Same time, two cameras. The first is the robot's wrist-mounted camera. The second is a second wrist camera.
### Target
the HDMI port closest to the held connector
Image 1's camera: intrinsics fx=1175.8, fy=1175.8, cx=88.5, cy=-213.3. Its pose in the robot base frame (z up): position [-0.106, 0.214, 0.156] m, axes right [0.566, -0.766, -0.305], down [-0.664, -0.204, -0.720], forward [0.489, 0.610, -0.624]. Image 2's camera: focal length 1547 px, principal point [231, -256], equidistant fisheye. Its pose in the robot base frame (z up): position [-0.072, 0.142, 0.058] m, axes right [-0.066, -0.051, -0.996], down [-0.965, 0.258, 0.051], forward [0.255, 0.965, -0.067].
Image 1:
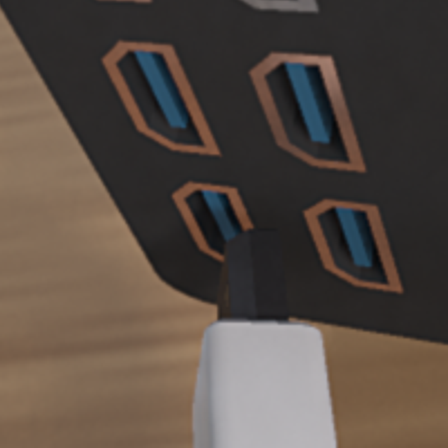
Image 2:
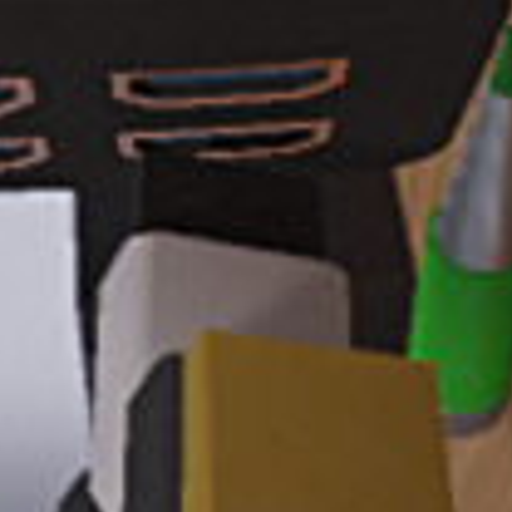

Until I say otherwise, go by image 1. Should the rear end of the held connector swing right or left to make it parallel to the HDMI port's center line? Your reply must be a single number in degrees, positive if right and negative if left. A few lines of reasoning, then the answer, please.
Tip at [245, 270]
10 mm back along its center line: [254, 379]
If it were straight, that would be at [222, 382]
The difference has a component of 30.6 px right
At about 12.02 px/mm, that's 30.6 / 12.02 = 2.5 mm
Its rear end leans asin(2.5 / 10) = 14° that way, so its tip points left
Answer: -14
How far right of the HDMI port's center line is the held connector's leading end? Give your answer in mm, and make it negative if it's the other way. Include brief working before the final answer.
Tip at [245, 270], HDMI port at [220, 227]
Gap along the axis ≈ 4.0 mm
Pushed straight in, it lands at [253, 229]
Its miss has a component of 33.4 px right
Scale that way ≈ 10.77 px/mm
Offset = 33.4 / 10.77 = 3.1 mm
Answer: 3.1
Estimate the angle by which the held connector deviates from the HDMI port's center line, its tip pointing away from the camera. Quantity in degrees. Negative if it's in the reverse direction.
10
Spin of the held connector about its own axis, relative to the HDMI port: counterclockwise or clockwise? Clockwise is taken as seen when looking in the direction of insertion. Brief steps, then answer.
Across its tip, its midline runs from [221, 269] to [270, 271]
Matched to the HDMI port, that would run from [221, 274] to [269, 267]
So it's rolled about 18° clockwise
Answer: clockwise
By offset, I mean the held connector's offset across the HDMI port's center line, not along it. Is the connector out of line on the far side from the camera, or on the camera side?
On the camera side, 1.5 mm.
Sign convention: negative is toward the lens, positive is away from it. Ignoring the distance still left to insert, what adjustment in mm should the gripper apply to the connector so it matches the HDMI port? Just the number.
1.5
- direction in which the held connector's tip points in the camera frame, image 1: [0.03, -0.59, 0.80]
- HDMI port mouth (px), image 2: [224, 142]
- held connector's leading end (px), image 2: [224, 177]
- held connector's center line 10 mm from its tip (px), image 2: [223, 290]
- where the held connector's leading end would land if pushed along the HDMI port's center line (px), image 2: [219, 128]
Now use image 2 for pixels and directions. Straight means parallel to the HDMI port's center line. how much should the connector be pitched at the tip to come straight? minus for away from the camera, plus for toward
+18°
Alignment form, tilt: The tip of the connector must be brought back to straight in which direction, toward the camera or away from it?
The tip must be brought back 18° toward the camera.
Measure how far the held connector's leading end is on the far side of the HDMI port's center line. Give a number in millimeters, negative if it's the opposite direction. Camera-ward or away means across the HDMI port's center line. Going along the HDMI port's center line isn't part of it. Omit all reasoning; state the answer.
-3.4
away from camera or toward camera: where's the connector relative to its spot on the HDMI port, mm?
toward camera, 3.4 mm
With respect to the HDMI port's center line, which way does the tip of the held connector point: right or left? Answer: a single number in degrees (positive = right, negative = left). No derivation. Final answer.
4
